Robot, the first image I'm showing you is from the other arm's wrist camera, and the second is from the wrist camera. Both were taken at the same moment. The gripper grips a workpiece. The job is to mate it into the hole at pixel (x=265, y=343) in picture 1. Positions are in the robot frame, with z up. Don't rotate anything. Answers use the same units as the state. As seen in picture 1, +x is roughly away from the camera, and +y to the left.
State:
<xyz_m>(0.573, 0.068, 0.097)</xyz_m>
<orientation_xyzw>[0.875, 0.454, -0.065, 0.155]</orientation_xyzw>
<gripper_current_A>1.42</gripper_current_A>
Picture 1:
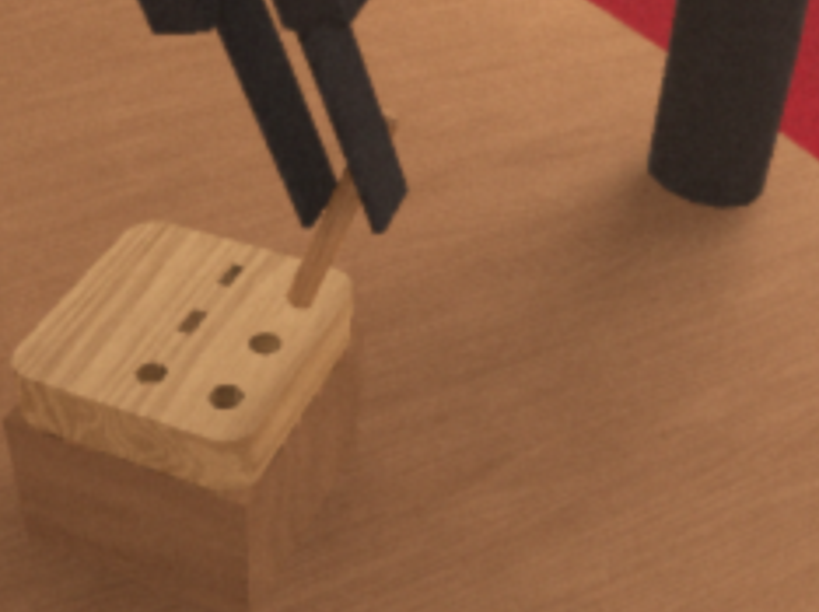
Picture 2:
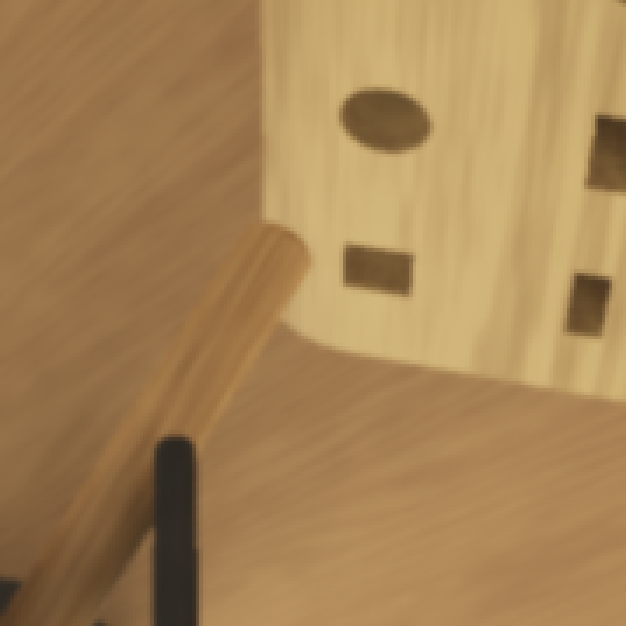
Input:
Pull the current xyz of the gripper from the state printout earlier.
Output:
(0.573, 0.068, 0.097)
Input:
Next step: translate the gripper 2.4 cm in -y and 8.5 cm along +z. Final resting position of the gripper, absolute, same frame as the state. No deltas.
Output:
(0.573, 0.044, 0.182)
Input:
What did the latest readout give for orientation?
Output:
[0.875, 0.454, -0.065, 0.155]
